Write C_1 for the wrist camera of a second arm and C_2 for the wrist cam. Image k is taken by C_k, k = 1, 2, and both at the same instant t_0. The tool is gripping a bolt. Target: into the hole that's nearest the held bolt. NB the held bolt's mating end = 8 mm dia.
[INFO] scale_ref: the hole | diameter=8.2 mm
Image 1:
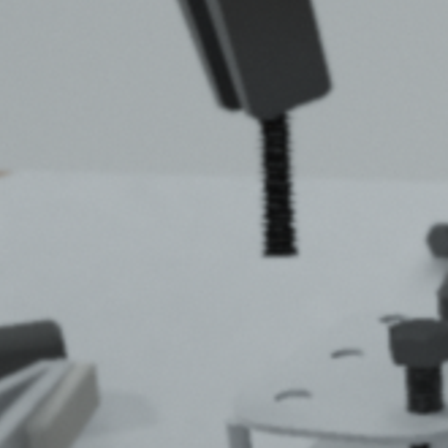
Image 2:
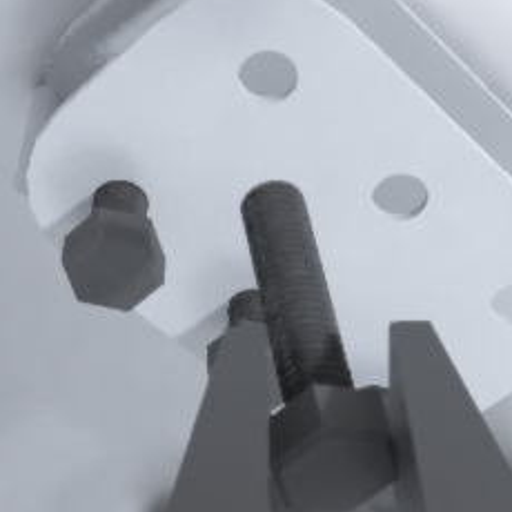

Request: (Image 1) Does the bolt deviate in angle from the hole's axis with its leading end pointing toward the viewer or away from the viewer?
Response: toward
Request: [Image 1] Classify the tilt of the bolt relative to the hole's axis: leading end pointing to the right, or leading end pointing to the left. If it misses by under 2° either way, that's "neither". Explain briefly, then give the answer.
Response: Leading end at (280, 256)
20 mm back along its center line: (276, 156)
If it were straight, that would be at (271, 157)
The difference has a component of 5.2 px to the right
At about 5.11 px/mm, that's 5.2 / 5.11 = 1.0 mm
Its rear end leans asin(1.0 / 20) = 3° that way, so its leading end points to the left
So: left
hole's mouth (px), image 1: (293, 396)
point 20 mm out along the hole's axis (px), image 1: (285, 304)
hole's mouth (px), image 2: (267, 77)
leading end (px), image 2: (272, 204)
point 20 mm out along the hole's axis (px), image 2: (270, 157)
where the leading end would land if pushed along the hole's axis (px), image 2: (268, 77)
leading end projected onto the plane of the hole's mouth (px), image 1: (293, 396)
